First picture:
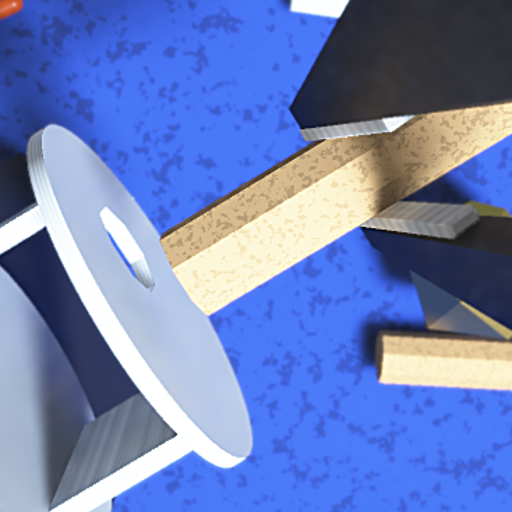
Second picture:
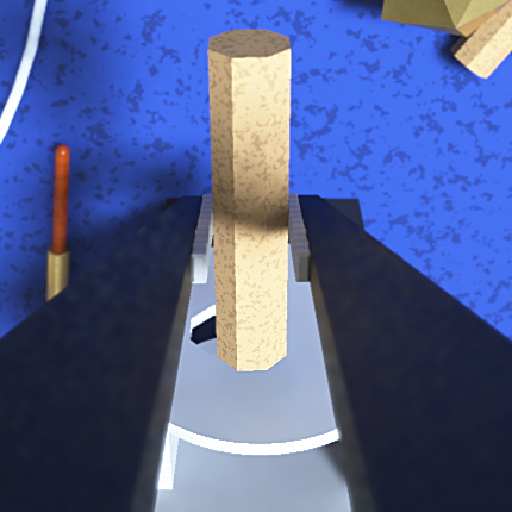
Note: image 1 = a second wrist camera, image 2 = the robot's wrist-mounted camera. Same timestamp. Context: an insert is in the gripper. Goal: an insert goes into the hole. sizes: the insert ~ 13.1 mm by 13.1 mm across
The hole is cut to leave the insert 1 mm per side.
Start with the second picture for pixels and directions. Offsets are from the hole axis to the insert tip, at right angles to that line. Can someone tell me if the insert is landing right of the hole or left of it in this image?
It's landing right of it.
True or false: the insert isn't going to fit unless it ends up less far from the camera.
False
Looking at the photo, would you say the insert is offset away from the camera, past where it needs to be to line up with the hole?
No
